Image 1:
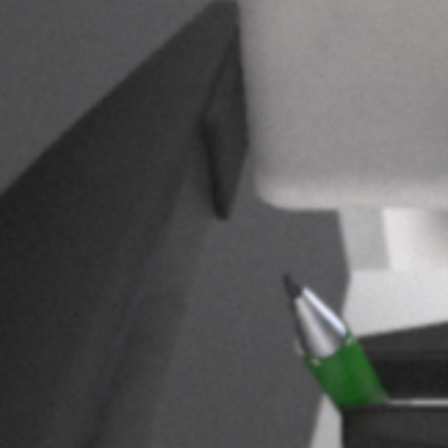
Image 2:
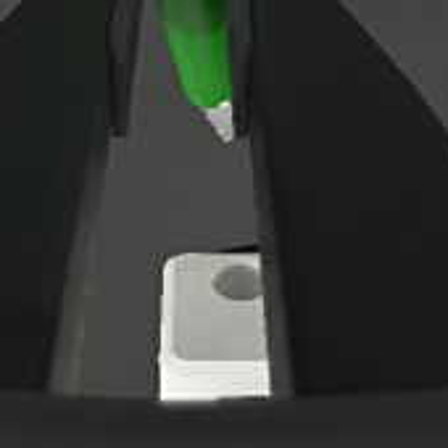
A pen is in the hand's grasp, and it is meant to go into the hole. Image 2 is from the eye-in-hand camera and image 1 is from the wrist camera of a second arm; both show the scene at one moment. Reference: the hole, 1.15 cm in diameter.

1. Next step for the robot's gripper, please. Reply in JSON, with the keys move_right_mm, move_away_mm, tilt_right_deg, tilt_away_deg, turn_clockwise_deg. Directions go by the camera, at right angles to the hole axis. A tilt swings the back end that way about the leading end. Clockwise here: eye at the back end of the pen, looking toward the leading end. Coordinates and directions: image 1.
{"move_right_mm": 7.7, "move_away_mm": -3.0, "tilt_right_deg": -17, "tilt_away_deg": -11, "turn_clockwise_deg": 0}
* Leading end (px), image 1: (286, 275)
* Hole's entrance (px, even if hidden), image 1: (330, 144)
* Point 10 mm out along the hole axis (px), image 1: (332, 201)
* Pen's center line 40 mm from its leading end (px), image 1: (356, 394)
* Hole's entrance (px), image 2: (240, 279)
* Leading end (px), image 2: (233, 149)
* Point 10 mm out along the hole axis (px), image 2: (242, 243)
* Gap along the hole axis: 26 mm
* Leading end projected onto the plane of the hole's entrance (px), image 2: (227, 250)
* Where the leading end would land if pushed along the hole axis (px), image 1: (276, 136)
